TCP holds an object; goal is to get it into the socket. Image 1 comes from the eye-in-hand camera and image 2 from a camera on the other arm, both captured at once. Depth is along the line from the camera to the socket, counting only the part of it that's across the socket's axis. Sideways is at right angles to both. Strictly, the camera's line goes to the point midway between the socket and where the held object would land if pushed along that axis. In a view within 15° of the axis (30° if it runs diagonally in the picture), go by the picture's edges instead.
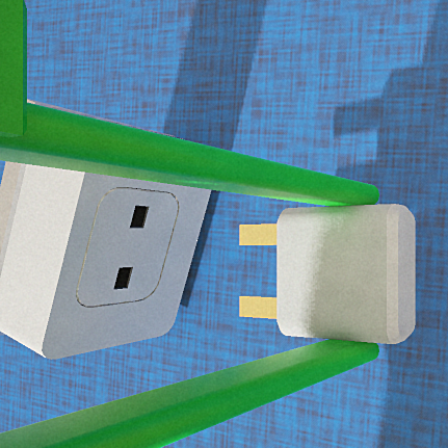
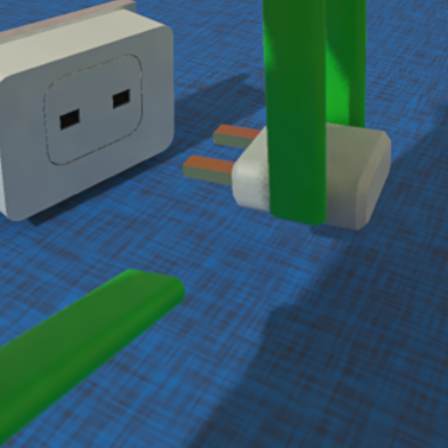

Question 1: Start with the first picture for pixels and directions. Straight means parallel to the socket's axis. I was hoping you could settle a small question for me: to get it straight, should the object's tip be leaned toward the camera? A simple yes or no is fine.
Yes
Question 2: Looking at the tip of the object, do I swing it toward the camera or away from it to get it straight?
Toward
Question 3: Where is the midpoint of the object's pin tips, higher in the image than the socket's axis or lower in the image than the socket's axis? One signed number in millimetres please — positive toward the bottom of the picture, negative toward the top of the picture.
-8.0
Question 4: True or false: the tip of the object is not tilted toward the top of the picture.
True
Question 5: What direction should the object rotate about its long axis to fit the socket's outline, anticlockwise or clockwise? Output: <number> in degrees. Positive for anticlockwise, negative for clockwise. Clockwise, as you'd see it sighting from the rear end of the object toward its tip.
0
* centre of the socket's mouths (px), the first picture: [131, 247]
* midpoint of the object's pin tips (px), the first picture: [242, 270]
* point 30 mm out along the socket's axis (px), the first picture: [199, 279]
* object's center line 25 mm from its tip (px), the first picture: [309, 271]
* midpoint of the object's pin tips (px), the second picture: [202, 148]
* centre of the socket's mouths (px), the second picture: [96, 108]
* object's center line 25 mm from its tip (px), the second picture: [276, 161]
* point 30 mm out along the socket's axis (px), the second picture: [152, 140]
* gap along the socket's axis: 44.4 mm
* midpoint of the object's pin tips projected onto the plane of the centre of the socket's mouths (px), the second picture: [115, 102]
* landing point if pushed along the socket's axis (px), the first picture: [138, 224]
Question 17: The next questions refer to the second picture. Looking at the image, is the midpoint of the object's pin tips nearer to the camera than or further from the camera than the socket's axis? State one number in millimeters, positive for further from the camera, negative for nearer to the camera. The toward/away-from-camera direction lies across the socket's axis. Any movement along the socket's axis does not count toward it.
6.5
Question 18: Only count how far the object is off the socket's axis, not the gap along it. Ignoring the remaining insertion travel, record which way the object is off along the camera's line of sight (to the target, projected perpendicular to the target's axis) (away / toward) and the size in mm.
Away, 6.5 mm
